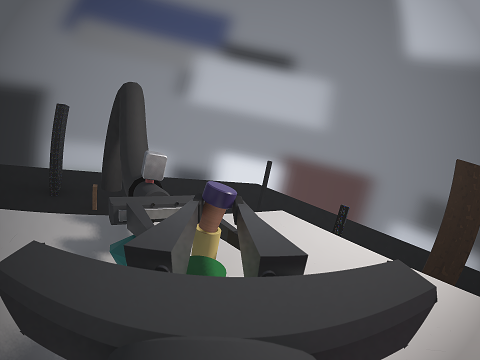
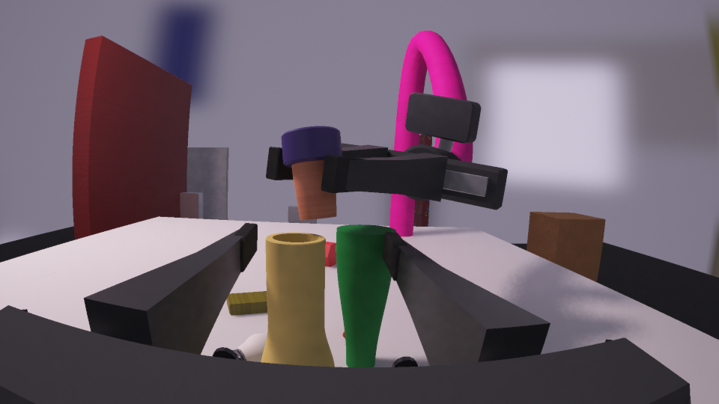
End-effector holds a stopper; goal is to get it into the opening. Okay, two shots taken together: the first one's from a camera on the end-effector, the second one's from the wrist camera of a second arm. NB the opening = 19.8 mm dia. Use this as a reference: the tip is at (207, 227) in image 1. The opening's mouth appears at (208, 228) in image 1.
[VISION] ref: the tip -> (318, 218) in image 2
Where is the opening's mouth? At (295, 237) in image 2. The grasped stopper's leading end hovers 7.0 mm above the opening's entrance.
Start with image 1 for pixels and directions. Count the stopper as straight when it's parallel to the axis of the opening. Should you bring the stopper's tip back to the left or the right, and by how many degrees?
The right, 9°
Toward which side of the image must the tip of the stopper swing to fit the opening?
Right
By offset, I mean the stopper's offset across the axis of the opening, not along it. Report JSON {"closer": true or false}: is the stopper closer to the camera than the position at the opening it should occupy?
{"closer": true}
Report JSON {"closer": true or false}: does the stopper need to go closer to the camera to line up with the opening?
{"closer": false}
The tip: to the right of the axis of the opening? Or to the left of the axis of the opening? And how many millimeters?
Left, 0.8 mm
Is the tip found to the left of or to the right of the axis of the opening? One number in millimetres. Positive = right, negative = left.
-0.8
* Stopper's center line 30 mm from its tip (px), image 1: (218, 197)
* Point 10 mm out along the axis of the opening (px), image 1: (209, 218)
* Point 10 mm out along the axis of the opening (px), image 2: (295, 214)
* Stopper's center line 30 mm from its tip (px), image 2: (312, 153)
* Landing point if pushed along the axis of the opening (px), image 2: (318, 233)
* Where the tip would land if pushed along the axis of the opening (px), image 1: (206, 234)
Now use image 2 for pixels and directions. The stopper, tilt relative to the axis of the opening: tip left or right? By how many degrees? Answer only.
Right, 7°
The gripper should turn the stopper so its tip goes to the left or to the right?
So the tip goes to the left.
